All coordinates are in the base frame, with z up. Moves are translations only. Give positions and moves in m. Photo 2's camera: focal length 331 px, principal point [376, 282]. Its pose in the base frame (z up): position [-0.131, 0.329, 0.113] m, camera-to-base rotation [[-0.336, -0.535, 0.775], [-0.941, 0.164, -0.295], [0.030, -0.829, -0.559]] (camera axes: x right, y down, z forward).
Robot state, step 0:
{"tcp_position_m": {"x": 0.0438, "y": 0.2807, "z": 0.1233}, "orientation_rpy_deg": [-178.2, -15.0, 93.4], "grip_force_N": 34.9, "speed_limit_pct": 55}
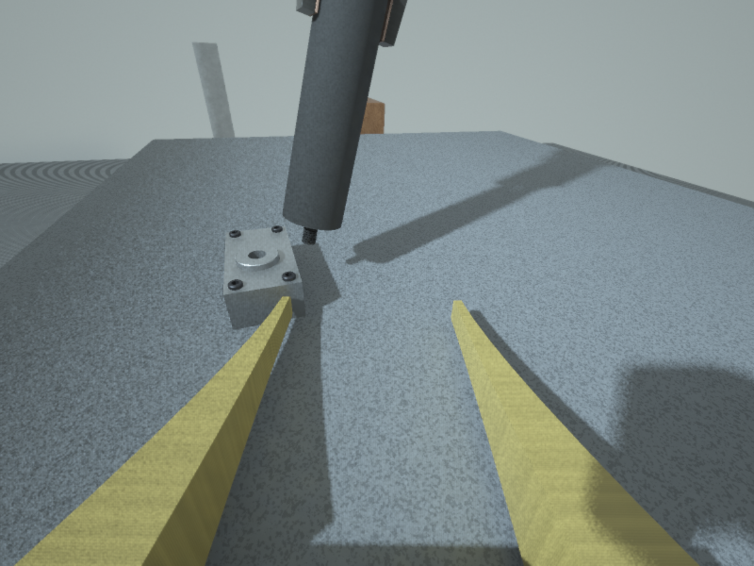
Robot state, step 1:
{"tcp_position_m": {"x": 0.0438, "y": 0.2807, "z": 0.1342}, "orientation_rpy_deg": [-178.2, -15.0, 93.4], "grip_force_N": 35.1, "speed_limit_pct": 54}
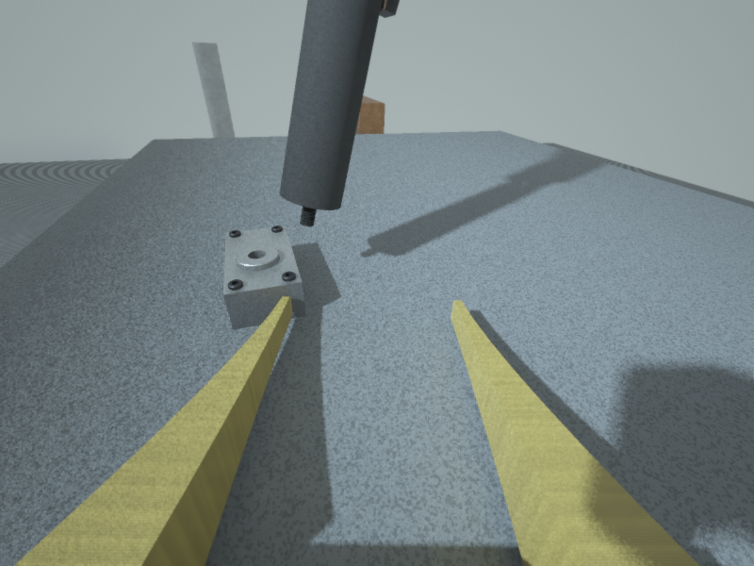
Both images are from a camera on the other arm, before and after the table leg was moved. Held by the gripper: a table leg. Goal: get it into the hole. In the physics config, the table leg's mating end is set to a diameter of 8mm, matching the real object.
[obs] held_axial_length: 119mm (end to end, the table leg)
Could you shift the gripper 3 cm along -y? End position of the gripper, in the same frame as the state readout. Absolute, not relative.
{"x": 0.0438, "y": 0.2507, "z": 0.1342}
